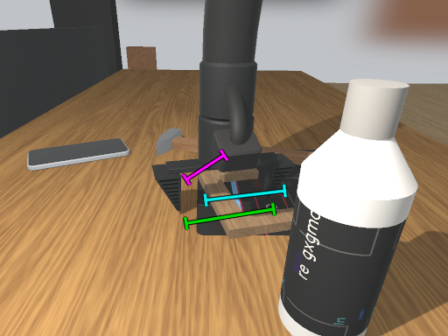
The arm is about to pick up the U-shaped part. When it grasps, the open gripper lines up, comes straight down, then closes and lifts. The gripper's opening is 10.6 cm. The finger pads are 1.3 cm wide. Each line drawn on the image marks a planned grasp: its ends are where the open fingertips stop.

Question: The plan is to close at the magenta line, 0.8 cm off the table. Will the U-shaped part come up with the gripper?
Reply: No.
